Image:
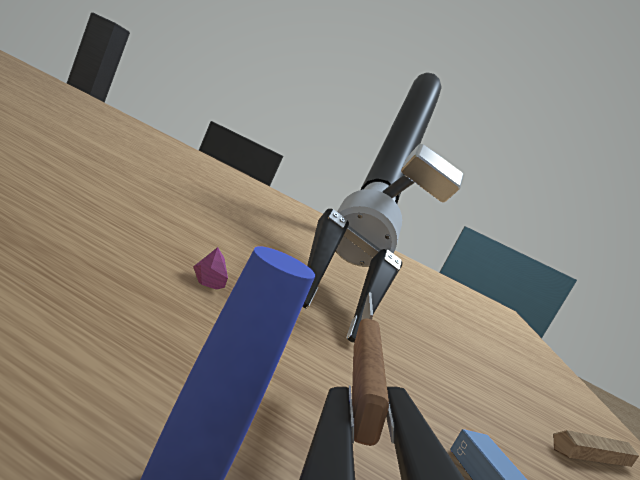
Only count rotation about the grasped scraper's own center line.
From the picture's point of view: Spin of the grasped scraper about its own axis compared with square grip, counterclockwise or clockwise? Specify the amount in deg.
14° clockwise
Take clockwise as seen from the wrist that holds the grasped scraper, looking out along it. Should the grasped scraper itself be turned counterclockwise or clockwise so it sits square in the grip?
Counterclockwise
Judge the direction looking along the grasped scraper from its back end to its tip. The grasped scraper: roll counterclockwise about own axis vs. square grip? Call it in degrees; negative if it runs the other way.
-14
